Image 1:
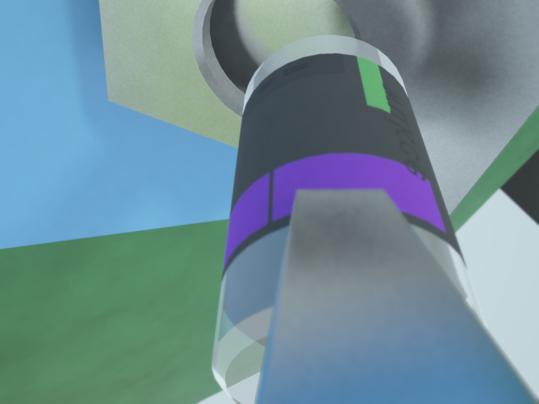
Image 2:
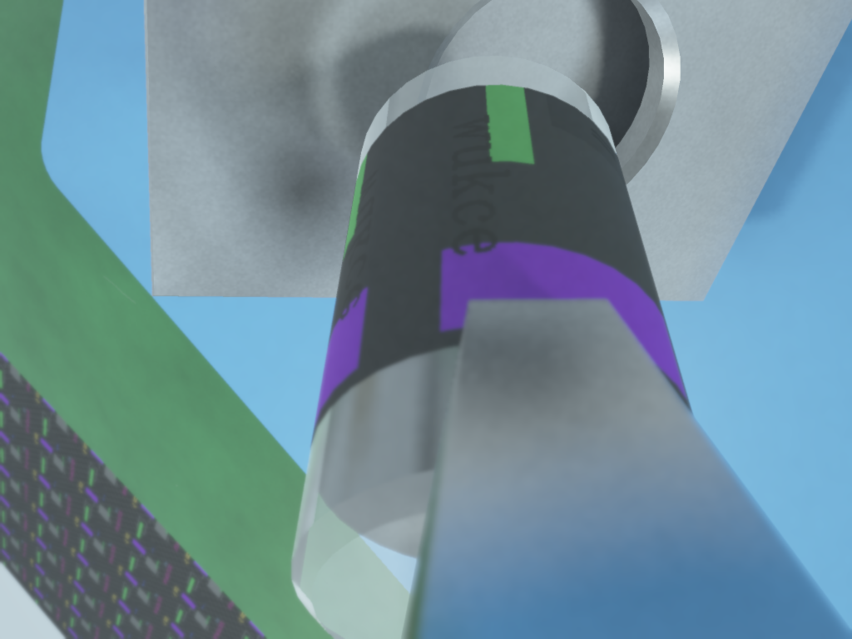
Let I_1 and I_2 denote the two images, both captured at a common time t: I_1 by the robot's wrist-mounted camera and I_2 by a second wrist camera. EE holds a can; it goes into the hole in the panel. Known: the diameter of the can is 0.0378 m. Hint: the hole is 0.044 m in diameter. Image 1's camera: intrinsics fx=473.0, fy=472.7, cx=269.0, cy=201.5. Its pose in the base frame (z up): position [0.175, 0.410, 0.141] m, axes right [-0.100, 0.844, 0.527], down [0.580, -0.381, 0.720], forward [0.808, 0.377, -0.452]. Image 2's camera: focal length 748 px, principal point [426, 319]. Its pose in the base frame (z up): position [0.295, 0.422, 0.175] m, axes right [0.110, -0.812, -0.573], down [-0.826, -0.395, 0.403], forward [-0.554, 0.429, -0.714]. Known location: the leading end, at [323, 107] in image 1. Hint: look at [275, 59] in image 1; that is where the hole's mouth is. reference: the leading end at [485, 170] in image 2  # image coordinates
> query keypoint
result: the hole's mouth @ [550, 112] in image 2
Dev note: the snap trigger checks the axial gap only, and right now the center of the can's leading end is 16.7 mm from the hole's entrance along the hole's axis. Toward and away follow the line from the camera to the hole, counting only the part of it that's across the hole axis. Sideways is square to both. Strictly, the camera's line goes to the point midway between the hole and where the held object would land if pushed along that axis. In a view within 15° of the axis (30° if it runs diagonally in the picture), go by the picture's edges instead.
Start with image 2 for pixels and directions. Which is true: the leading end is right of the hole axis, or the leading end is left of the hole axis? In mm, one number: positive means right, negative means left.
-13.5

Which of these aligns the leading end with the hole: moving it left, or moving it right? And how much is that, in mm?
13.5 mm right

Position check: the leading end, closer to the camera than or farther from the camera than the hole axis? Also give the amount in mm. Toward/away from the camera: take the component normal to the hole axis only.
10.3 mm closer

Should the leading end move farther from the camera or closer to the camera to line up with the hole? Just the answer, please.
Farther

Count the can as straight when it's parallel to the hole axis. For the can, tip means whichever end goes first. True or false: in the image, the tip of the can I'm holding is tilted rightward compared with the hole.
True
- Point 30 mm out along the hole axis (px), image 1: [237, 127]
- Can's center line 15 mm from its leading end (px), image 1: [326, 145]
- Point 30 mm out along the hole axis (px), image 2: [627, 201]
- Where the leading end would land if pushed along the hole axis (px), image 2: [455, 122]
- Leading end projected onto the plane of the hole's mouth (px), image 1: [337, 70]
